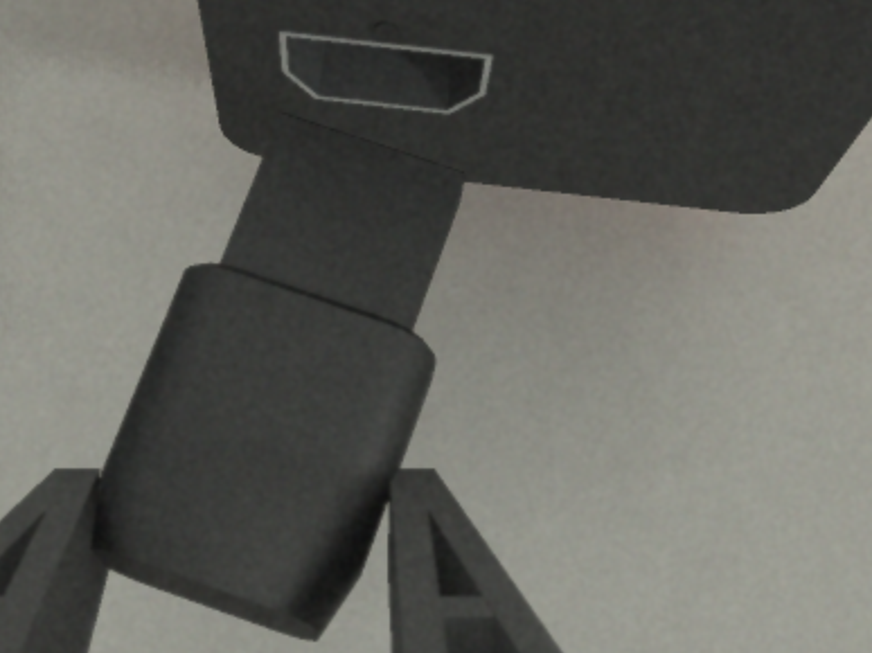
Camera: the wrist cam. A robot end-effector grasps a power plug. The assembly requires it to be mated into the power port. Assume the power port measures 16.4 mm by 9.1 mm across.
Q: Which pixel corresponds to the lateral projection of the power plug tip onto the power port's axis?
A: [372, 165]

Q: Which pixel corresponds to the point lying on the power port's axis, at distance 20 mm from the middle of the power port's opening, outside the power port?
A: [355, 298]

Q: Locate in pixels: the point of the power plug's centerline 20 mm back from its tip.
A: [289, 380]

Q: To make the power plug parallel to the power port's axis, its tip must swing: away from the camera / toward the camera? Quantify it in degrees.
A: 1° toward

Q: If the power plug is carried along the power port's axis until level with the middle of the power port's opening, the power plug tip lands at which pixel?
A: [383, 76]

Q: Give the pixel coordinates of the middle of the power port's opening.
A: [384, 75]

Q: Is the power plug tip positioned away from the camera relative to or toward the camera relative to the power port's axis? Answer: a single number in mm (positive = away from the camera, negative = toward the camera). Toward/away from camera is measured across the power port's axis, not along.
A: 0.0

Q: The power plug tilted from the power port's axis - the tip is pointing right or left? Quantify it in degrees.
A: 13° right

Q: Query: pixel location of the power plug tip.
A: [372, 165]

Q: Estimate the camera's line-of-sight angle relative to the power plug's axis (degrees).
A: 64

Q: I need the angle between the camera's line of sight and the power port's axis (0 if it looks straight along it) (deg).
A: 60

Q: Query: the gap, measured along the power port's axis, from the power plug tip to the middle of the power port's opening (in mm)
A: 8.2

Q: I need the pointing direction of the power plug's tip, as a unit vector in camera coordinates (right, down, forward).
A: [0.34, -0.92, 0.21]
